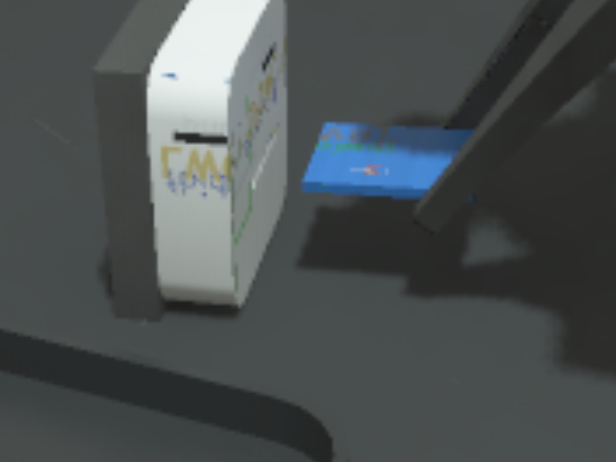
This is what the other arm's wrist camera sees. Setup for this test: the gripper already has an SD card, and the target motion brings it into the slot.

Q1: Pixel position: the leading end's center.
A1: [313, 156]
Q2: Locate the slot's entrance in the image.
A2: [265, 154]
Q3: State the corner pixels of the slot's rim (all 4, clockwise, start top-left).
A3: [278, 120], [278, 131], [251, 190], [251, 179]
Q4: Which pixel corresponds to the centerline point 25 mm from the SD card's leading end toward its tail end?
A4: [443, 163]
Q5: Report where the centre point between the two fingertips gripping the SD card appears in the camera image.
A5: [434, 182]
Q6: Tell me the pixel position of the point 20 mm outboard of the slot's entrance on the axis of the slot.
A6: [366, 162]
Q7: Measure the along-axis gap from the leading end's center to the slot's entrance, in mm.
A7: 9.9 mm
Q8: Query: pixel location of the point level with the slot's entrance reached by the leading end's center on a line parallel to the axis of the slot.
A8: [263, 152]
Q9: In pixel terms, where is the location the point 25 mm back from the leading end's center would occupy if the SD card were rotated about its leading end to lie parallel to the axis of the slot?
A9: [443, 166]
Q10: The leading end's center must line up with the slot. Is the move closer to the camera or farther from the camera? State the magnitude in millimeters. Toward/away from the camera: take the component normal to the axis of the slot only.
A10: Can't tell exactly from this view: probably between 2.0 mm closer and 13.0 mm farther. A closer look or another angle would help.
